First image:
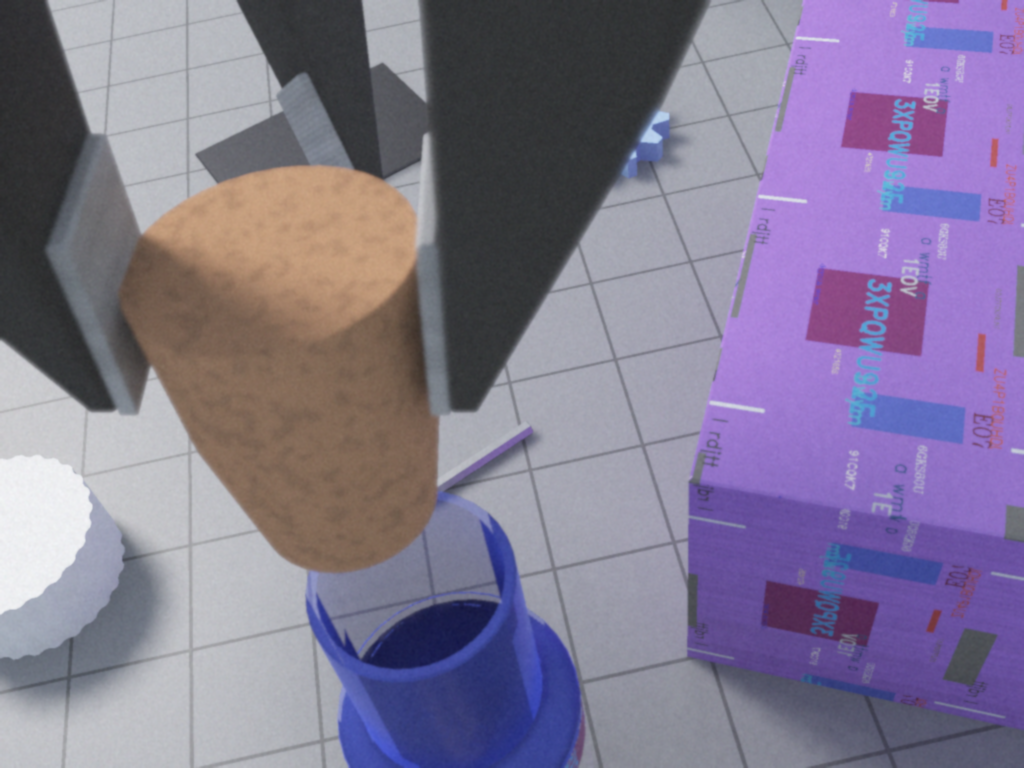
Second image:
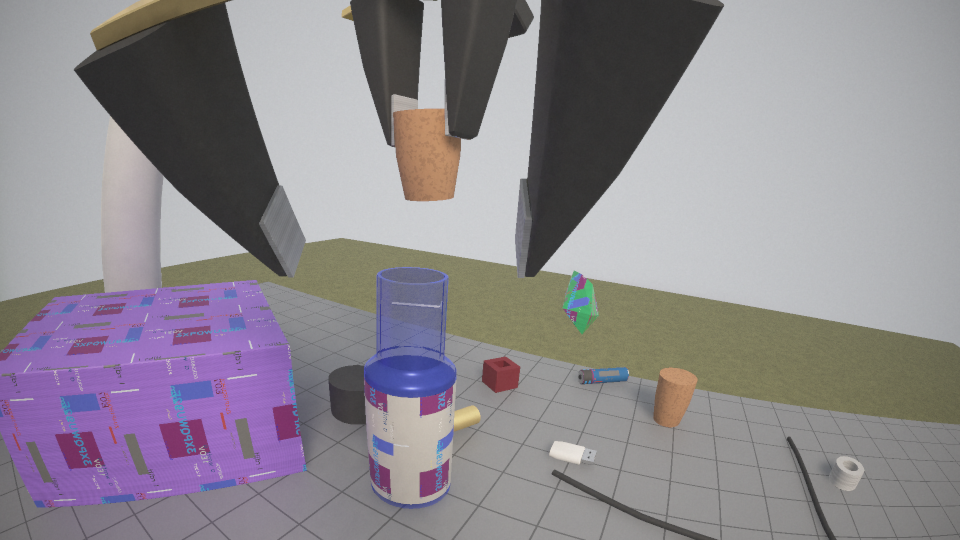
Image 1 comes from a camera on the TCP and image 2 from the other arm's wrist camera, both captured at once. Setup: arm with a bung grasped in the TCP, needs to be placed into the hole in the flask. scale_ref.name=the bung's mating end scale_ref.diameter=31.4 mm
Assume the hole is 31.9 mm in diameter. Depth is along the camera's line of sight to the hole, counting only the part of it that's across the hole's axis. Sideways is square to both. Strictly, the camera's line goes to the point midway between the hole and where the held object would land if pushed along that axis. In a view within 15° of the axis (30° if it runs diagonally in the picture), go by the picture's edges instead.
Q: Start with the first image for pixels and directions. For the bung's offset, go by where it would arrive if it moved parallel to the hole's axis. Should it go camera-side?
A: No.
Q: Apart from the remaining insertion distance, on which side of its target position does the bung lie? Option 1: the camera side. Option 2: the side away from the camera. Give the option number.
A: 1
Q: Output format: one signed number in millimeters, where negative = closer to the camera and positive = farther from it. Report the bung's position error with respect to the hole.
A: -7.5
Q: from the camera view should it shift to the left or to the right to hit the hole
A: to the right
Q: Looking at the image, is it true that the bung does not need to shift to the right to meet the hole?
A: No
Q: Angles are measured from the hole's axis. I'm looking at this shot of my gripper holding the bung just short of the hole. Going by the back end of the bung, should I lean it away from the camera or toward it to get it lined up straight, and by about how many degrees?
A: Toward the camera, 6°
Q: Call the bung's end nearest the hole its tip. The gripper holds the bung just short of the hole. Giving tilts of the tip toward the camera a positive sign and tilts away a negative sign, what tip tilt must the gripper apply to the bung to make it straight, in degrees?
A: -6°
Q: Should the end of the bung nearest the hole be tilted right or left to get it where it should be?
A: right
